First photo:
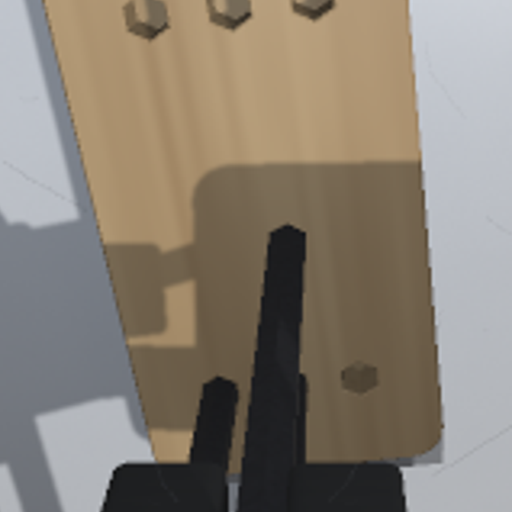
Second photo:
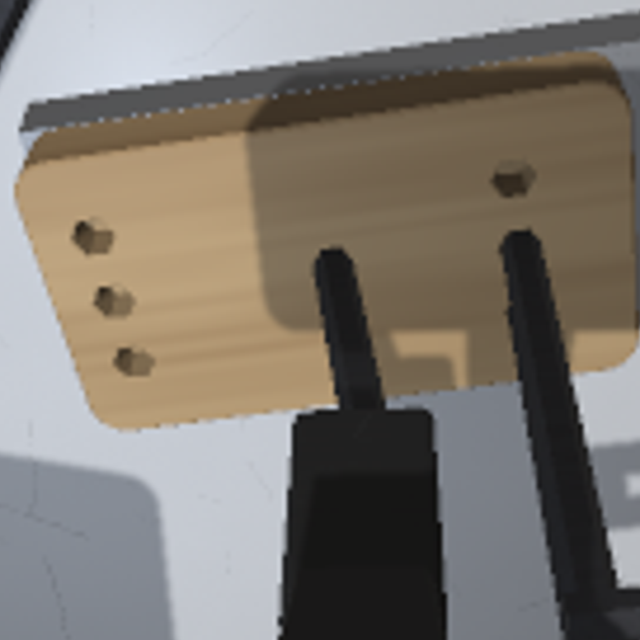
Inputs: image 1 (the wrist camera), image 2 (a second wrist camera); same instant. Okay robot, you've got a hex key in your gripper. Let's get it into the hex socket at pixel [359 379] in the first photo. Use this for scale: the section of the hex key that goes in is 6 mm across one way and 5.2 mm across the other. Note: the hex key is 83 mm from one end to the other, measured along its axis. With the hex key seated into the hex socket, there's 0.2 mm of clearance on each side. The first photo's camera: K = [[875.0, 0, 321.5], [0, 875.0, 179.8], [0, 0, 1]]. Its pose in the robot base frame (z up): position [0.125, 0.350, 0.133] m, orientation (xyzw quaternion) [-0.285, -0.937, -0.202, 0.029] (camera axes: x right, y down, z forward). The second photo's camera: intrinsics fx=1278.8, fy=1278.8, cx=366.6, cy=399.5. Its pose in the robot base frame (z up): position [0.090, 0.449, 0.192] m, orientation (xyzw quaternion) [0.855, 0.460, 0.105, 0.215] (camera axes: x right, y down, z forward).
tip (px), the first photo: [287, 239]
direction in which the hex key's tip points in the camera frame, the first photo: [0.01, -0.49, 0.87]
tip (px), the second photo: [332, 262]
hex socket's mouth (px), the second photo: [514, 179]
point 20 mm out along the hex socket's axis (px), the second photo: [530, 252]
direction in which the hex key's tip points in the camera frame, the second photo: [-0.13, -0.61, 0.78]
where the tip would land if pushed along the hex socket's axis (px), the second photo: [332, 252]
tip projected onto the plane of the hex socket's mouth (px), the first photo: [288, 231]
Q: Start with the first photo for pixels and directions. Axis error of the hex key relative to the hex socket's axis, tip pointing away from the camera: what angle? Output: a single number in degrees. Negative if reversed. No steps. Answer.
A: -6.9
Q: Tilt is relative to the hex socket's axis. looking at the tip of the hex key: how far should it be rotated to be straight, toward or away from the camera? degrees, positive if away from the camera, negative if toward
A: +6.9°
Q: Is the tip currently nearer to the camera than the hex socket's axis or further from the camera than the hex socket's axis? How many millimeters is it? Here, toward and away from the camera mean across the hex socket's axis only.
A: nearer, 26.3 mm
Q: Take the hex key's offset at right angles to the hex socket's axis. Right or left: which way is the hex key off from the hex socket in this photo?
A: It's off to the left.
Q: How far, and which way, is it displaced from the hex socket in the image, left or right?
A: 10.8 mm left
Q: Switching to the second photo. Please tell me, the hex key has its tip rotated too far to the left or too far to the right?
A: Too far to the left.
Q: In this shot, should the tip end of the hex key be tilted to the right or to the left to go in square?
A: It should be tilted to the right.
